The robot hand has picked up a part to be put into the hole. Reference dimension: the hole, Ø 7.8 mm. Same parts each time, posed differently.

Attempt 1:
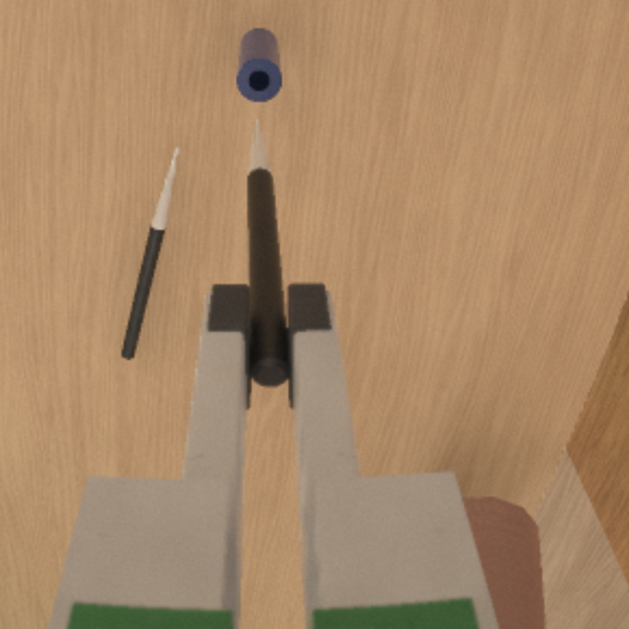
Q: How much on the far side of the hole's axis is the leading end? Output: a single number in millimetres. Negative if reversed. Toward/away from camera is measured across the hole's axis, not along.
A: 6
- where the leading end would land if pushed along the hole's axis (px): (257, 96)
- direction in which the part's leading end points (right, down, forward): [-0.03, -0.43, 0.90]

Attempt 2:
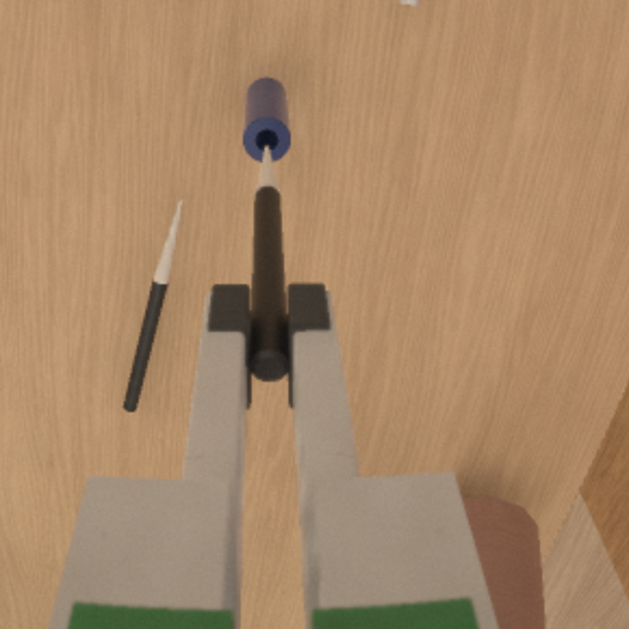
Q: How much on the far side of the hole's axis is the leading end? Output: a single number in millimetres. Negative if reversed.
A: 0
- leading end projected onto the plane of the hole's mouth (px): (266, 140)
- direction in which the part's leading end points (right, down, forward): [0.00, -0.35, 0.94]

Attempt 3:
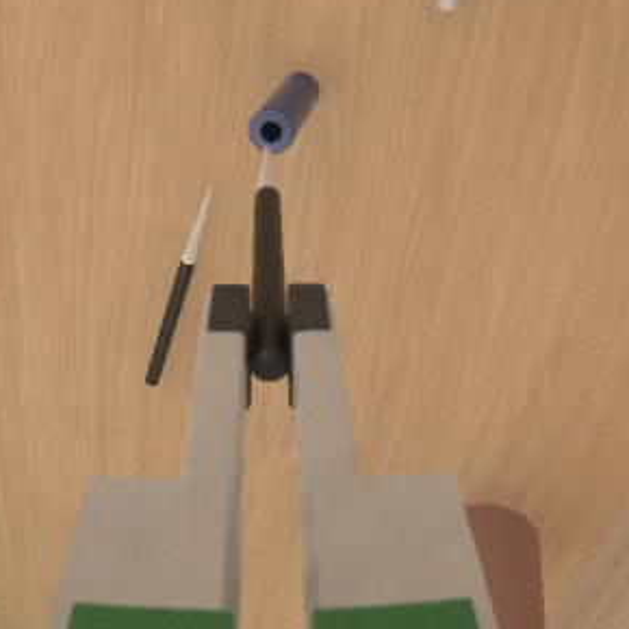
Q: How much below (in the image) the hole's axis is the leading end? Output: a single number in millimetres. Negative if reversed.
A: 2
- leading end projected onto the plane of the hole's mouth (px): (273, 138)
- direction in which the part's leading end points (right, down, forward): [0.00, -0.35, 0.94]

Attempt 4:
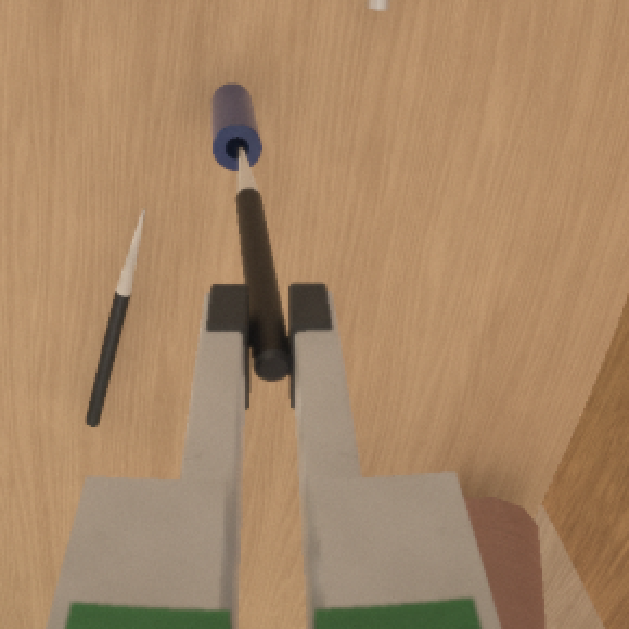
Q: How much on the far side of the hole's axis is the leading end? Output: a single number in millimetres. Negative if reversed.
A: 1
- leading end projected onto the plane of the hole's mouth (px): (241, 149)
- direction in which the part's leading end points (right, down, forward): [-0.08, -0.34, 0.94]

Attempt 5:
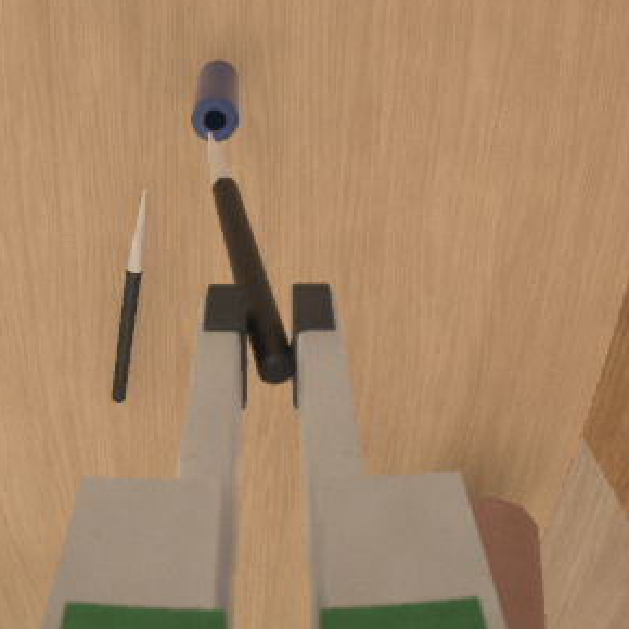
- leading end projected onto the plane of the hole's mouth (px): (210, 120)
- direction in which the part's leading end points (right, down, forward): [-0.17, -0.39, 0.90]

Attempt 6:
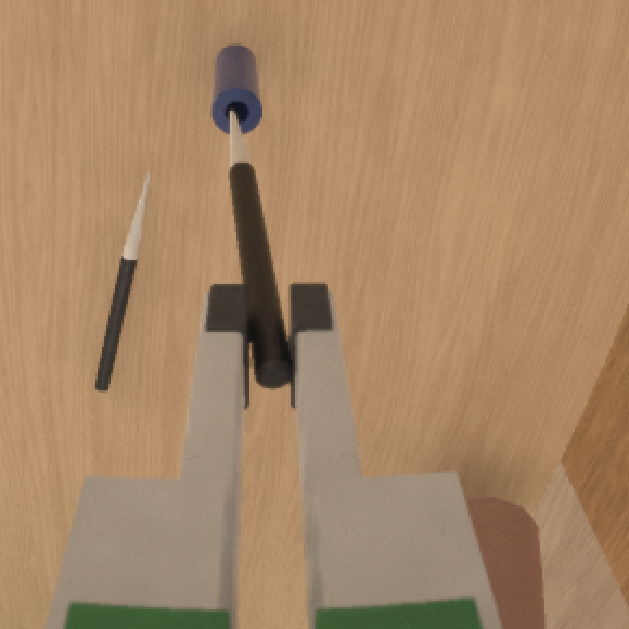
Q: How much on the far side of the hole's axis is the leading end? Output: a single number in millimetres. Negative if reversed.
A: 0
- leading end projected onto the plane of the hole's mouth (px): (232, 112)
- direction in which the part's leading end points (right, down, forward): [-0.10, -0.46, 0.88]

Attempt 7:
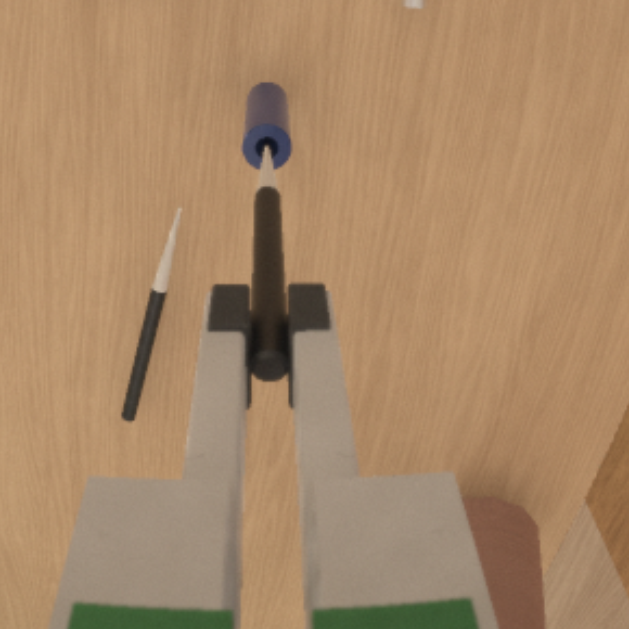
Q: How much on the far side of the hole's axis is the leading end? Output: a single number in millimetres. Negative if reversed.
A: 0
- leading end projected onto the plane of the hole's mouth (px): (266, 147)
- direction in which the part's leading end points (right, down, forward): [0.00, -0.35, 0.94]

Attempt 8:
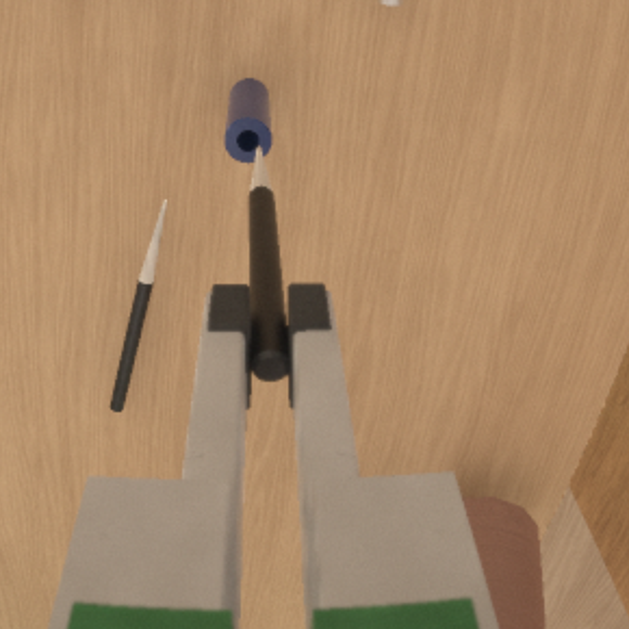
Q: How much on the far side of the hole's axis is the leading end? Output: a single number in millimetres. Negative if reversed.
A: 0
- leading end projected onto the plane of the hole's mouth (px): (258, 139)
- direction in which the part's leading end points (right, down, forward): [-0.03, -0.35, 0.94]
